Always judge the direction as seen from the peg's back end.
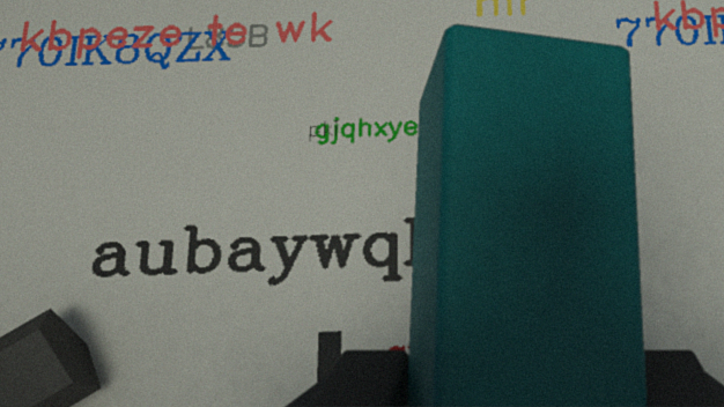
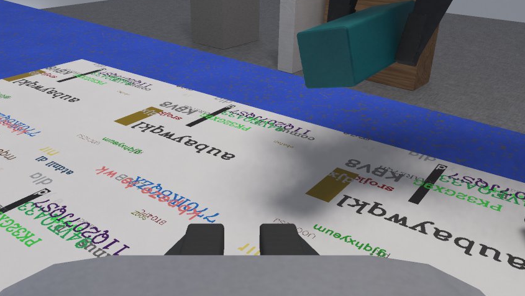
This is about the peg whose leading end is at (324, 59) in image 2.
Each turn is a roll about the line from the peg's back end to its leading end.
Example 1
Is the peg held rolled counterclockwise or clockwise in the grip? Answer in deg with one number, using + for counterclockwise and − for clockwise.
-15
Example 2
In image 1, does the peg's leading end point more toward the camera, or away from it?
Away
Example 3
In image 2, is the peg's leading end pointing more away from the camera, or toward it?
Toward
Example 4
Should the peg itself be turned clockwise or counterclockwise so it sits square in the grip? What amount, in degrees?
15° counterclockwise
